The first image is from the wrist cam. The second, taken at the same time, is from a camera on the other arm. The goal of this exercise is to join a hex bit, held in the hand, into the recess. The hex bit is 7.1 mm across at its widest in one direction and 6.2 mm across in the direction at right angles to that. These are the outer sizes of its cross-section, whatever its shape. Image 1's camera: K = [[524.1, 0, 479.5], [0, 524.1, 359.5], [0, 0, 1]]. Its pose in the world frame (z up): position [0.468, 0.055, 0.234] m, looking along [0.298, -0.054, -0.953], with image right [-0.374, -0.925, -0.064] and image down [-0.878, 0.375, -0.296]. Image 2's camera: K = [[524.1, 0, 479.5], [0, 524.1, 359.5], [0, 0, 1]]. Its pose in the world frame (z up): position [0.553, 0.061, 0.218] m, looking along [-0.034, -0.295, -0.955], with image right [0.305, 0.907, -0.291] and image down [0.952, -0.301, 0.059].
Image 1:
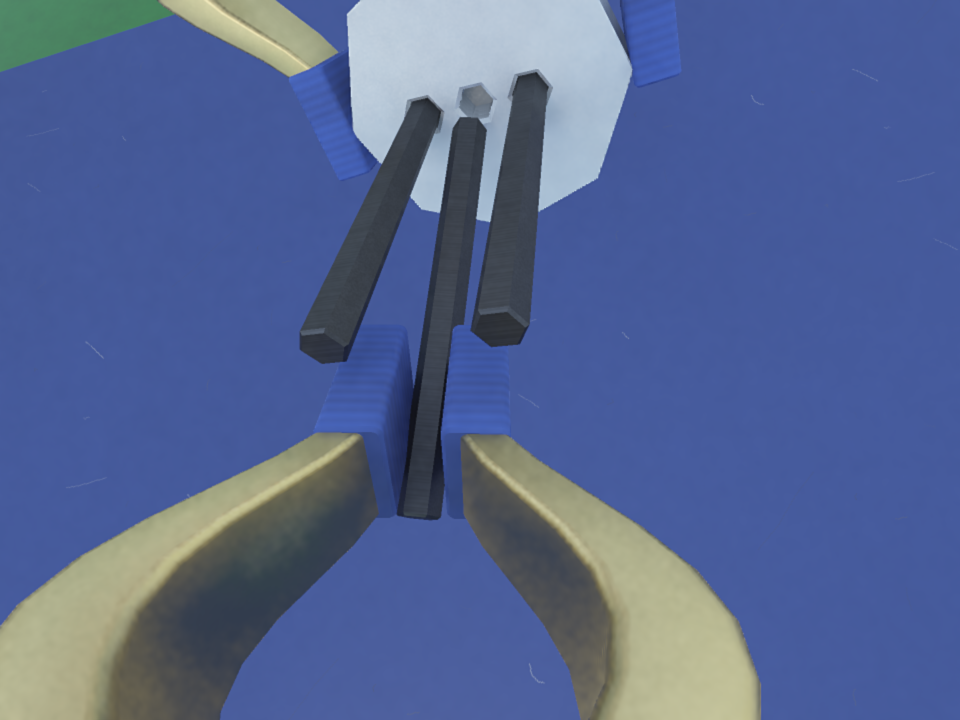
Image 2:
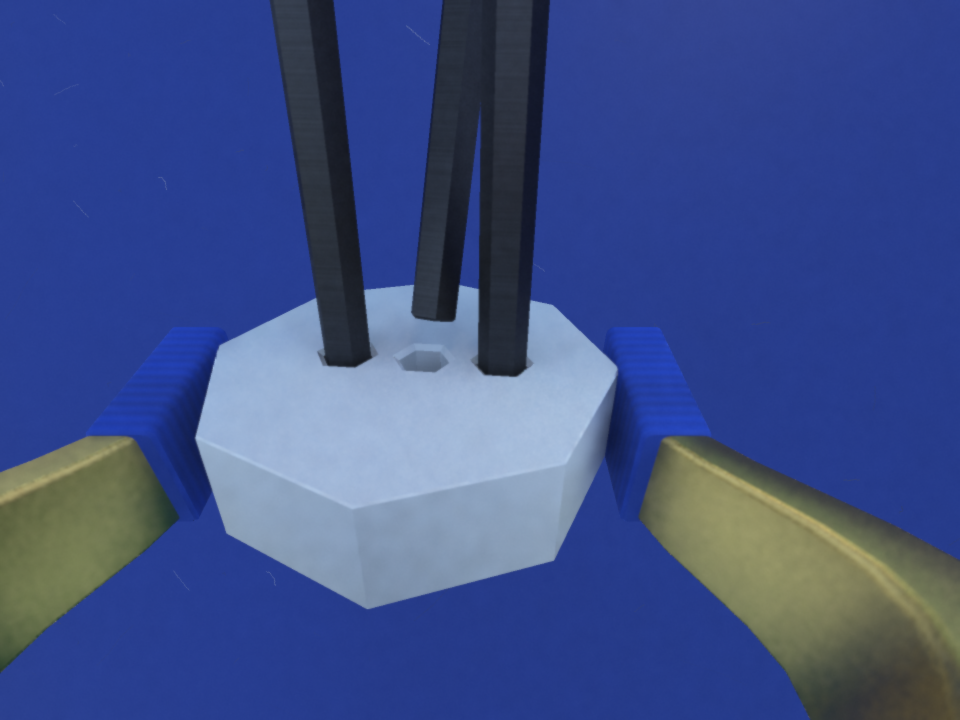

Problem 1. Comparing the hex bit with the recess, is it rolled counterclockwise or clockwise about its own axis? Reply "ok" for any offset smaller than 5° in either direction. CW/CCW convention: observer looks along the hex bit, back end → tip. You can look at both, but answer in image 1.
Clockwise
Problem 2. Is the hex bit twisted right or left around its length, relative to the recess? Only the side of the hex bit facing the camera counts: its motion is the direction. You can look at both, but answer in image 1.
Right
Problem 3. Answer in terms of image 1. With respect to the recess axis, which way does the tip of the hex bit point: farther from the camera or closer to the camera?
Closer
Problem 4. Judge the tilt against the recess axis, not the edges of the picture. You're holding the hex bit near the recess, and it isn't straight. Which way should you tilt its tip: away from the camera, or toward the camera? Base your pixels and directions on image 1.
away
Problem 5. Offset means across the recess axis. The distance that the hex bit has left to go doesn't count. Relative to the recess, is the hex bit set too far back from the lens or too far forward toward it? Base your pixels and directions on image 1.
Too far back from the lens, 2.4 mm.
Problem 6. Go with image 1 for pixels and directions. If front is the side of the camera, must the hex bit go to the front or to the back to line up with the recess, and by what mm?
To the front, 2.4 mm.
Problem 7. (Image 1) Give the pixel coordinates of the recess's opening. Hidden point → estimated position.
(475, 105)
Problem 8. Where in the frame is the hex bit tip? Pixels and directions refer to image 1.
(469, 127)
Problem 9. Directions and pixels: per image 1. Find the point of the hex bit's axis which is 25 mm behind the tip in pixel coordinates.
(456, 229)
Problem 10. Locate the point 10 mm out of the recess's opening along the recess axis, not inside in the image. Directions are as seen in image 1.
(469, 126)
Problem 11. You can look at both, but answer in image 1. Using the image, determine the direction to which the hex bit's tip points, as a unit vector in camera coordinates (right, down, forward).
[0.10, -0.93, 0.36]
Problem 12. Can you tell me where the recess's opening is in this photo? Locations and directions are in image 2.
(424, 357)
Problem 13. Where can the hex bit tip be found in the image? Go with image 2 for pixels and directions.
(432, 318)
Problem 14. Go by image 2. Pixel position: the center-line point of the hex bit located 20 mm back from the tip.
(448, 176)
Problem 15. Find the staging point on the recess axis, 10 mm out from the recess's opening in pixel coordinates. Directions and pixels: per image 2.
(421, 294)
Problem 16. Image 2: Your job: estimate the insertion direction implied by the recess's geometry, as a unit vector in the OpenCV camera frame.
[-0.01, 0.87, 0.50]
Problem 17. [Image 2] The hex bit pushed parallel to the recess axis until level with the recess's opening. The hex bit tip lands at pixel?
(433, 350)
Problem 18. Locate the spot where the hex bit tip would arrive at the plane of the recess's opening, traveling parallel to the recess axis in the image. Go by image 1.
(473, 116)
